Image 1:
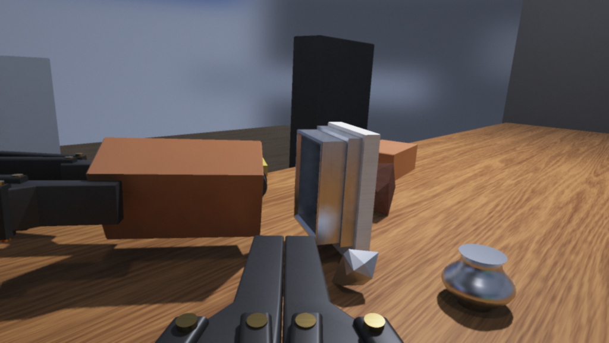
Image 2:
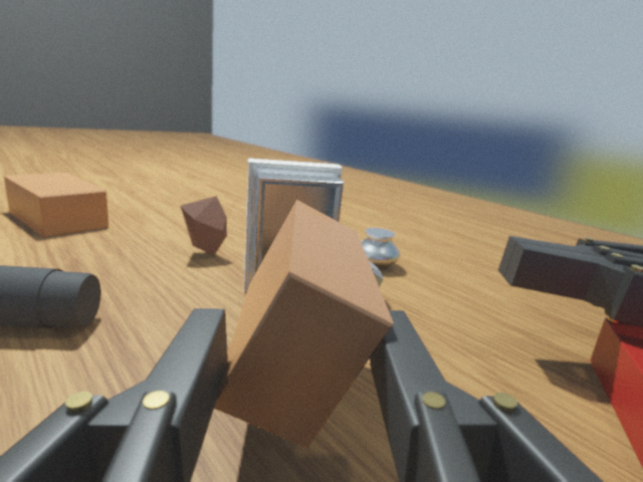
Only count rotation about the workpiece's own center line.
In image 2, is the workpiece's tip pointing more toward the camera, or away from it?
away
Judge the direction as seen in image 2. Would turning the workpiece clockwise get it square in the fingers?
no
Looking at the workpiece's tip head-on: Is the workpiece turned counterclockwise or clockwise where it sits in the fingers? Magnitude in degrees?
counterclockwise, 28°
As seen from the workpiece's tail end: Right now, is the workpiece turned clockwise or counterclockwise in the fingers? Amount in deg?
clockwise, 28°
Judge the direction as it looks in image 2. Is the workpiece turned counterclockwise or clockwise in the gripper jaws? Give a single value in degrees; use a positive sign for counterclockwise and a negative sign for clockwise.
-28
